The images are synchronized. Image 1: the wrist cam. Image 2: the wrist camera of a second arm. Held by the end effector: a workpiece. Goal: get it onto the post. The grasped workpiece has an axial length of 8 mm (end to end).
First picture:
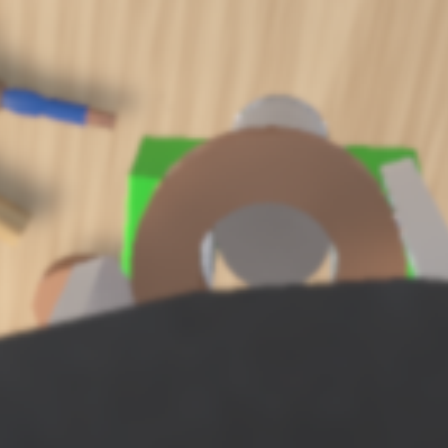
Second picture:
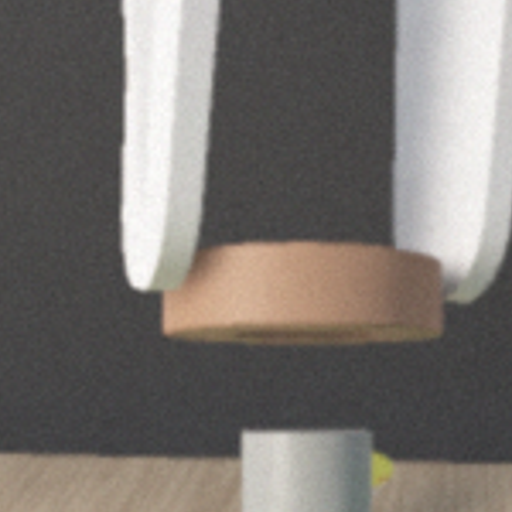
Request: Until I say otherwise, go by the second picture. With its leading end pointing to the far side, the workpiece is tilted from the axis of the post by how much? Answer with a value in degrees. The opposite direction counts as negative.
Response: 0
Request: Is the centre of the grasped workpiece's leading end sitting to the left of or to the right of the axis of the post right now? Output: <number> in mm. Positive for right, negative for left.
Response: -0.4
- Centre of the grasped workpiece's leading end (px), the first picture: (269, 255)
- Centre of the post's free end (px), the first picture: (273, 234)
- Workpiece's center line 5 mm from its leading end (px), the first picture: (268, 266)
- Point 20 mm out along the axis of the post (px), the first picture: (271, 276)
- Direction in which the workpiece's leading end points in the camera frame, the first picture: [0.04, -0.11, 0.99]
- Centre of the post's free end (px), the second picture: (307, 431)
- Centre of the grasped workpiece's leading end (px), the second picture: (303, 335)
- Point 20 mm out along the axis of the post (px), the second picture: (307, 246)
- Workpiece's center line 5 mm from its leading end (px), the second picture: (303, 288)
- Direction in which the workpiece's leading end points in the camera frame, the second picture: [0.00, 1.00, 0.01]
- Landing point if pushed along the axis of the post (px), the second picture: (303, 431)
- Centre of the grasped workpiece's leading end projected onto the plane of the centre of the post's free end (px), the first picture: (270, 235)
